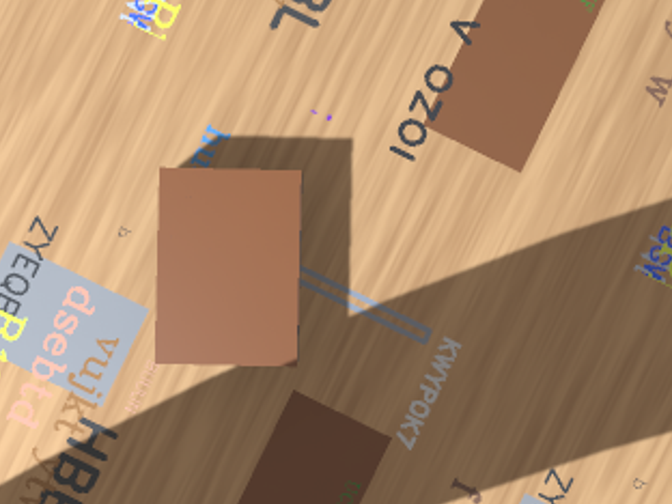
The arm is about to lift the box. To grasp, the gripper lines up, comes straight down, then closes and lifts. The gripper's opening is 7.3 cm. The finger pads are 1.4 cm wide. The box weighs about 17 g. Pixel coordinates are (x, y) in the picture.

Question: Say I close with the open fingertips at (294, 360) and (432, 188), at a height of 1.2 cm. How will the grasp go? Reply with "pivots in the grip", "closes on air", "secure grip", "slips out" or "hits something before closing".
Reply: hits something before closing
